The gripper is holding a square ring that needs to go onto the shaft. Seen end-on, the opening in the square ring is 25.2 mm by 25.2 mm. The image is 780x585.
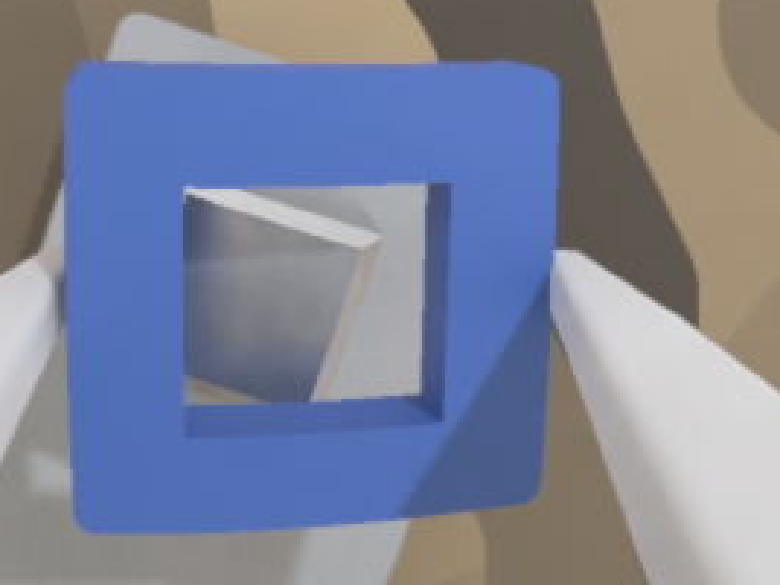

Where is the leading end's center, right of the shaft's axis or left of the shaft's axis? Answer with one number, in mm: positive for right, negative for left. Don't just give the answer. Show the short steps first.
Leading end at (302, 289), shaft at (246, 305)
Gap along the axis ≈ 8.1 mm
Pushed straight on, it lands at (301, 277)
Its miss has a component of 54.9 px right
Scale that way ≈ 9.3 px/mm
Offset = 54.9 / 9.3 = 5.9 mm
Answer: +5.9
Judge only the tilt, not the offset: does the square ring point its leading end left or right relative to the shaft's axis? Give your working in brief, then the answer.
Leading end at (302, 289)
10 mm back along its center line: (321, 319)
If it were straight, that would be at (304, 307)
The difference has a component of 17.6 px right
At about 10.86 px/mm, that's 17.6 / 10.86 = 1.6 mm
Its back end leans asin(1.6 / 10) = 9° that way, so its leading end points left
Answer: left
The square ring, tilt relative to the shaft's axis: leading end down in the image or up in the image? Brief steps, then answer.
Leading end at (302, 289)
10 mm back along its center line: (321, 319)
If it were straight, that would be at (304, 307)
The difference has a component of 12.8 px down in the image
At about 10.24 px/mm, that's 12.8 / 10.24 = 1.2 mm
Its back end leans asin(1.2 / 10) = 7° that way, so its leading end points up in the image
Answer: up
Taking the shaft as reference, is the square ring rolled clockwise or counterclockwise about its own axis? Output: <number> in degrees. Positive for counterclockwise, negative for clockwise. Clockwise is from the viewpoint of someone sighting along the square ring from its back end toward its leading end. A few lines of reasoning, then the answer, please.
Across its leading end, its midline runs from (67, 290) to (522, 275)
Matched to the shaft, that would run from (78, 222) to (509, 338)
So it's rolled about 18° counterclockwise
Answer: +18
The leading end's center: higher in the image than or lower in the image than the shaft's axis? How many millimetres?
3.3 mm higher
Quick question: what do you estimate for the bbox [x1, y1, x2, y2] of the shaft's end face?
[132, 193, 362, 413]
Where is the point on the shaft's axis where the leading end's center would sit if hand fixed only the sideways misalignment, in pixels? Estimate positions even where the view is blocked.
(244, 320)
